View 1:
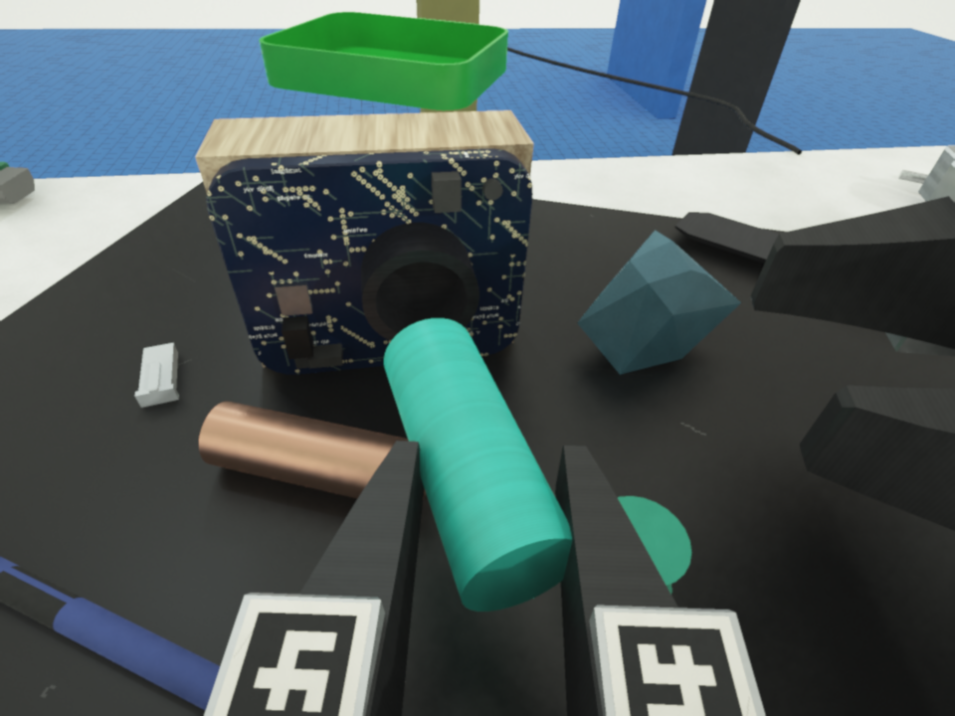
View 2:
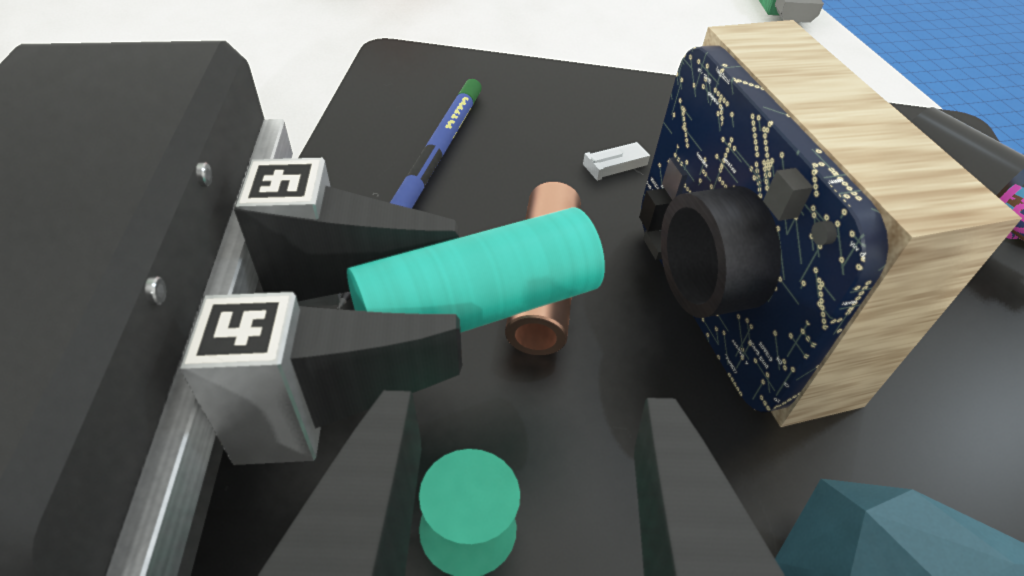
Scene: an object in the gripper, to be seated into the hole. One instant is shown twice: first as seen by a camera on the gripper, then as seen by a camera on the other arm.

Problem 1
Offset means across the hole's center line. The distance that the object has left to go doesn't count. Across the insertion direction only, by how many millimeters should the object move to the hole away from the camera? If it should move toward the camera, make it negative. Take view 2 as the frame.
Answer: +4.6 mm
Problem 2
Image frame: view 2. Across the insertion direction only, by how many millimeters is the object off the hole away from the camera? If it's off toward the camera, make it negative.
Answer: -4.6 mm
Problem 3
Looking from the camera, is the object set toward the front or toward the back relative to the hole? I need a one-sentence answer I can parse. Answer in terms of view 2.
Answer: It is set toward the front.
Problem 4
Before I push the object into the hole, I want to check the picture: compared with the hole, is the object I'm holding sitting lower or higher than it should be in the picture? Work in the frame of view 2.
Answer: higher
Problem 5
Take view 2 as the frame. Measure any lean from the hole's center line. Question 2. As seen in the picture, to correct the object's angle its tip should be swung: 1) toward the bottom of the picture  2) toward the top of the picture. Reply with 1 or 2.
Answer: 1
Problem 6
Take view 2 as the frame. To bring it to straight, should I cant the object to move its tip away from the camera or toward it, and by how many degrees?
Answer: Tip toward the camera, 6°
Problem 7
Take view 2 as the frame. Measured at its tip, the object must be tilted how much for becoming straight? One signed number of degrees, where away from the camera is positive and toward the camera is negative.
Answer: -6°
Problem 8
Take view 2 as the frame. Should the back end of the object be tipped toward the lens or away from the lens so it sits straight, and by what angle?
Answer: Away from the lens, 6°
